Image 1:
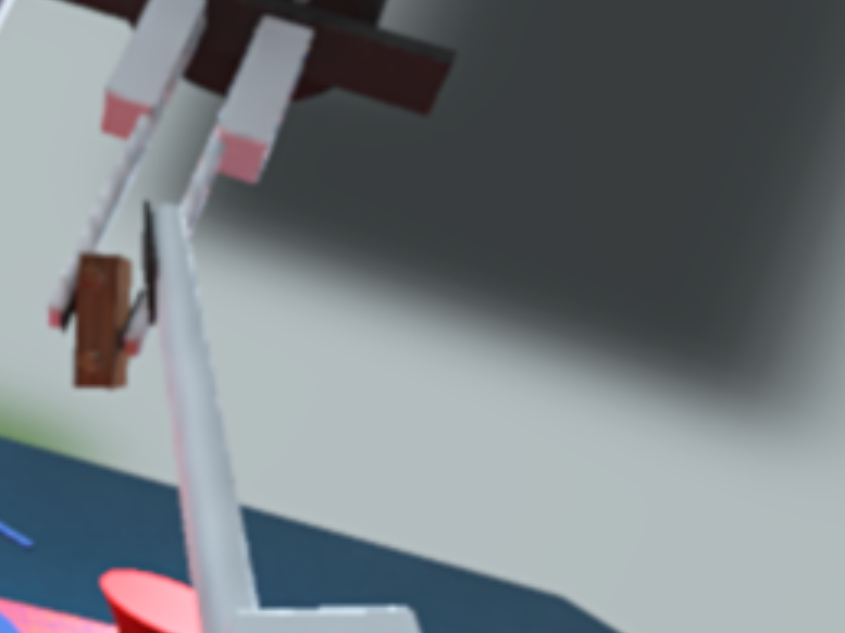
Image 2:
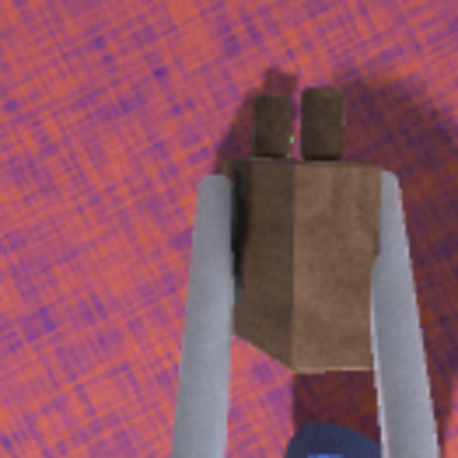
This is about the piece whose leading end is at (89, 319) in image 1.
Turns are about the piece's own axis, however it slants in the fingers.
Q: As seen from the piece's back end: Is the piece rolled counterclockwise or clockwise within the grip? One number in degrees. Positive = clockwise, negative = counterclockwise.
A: 18
